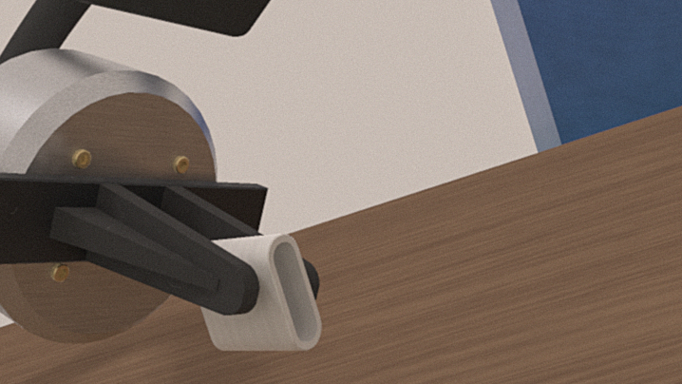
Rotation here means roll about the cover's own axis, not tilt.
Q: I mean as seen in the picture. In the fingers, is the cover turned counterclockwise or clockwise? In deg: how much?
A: 21 degrees counterclockwise
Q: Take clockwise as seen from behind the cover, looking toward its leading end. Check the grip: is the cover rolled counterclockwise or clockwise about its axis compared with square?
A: clockwise
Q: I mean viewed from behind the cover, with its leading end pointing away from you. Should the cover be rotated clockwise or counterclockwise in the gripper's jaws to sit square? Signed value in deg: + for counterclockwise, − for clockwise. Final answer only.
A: 21
